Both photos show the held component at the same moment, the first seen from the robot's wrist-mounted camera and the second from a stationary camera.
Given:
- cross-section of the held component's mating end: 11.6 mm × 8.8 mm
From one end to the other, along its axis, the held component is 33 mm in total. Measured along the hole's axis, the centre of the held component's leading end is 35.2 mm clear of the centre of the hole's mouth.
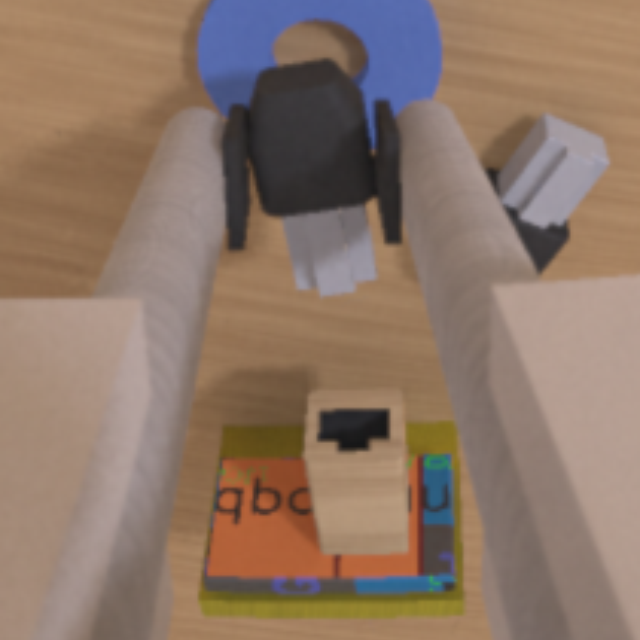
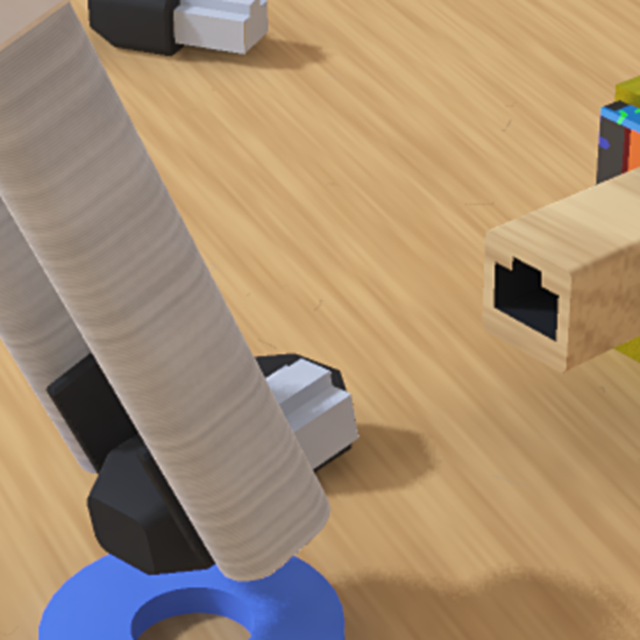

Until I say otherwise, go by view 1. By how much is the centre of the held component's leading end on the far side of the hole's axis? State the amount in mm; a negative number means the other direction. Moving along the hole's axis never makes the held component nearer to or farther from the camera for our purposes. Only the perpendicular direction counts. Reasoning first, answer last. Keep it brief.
View 1: tip at (337, 272), hole at (354, 424)
View 2: tip at (323, 400), hole at (525, 301)
Let g be the gap along the axis, d the offset away from view 1's camera, and s the offset to the right in view 1
s ≈ 0.2 mm
In view 1 it looks 22.8 mm out along the axis: 0.62 g + 0.78 d = 22.8
In view 2 it looks 0.9 mm across the axis (down is positive): 0.85 d - 0.53 s = 0.9
Solving: g = 35.3 mm, d = 1.2 mm
=> 1.2
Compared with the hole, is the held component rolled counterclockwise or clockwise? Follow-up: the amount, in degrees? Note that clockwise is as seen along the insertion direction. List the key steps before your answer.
Across its tip, its midline runs from (298, 278) to (375, 266)
Matched to the hole, that would run from (298, 276) to (375, 268)
So it's rolled about 4° counterclockwise
=> 4 deg counterclockwise
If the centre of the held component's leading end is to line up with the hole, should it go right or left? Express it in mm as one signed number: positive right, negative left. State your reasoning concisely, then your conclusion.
Tip at (337, 272), hole at (354, 424)
Gap along the axis ≈ 35.2 mm
Pushed straight in, it lands at (354, 419)
Its miss has a component of 0.9 px right
Scale that way ≈ 5.93 px/mm
Offset = 0.9 / 5.93 = 0.2 mm
=> -0.2
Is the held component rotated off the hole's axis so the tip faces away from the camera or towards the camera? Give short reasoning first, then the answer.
Tip at (337, 272)
30 mm back along its center line: (300, 97)
If it were straight, that would be at (317, 108)
The difference has a component of 15.1 px away from the camera
At about 4.27 px/mm, that's 15.1 / 4.27 = 3.5 mm
Its back end leans asin(3.5 / 30) = 7° that way, so its tip points towards the camera
=> towards
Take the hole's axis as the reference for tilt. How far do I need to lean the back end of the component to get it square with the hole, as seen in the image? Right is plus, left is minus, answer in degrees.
4°
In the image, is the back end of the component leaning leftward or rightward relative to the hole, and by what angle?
Leftward, 4°
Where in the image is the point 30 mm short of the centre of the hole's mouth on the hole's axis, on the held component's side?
(339, 302)
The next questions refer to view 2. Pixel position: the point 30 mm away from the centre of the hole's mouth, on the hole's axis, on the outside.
(355, 378)
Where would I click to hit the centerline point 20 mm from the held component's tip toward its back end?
(204, 479)
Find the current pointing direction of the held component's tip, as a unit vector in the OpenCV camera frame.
[0.66, -0.48, 0.58]
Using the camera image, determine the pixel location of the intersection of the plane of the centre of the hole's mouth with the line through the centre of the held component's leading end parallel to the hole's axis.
(525, 308)
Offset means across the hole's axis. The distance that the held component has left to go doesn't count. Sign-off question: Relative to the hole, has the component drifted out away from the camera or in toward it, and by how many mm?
Out away from the camera, 0.7 mm
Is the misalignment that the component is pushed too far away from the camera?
Yes
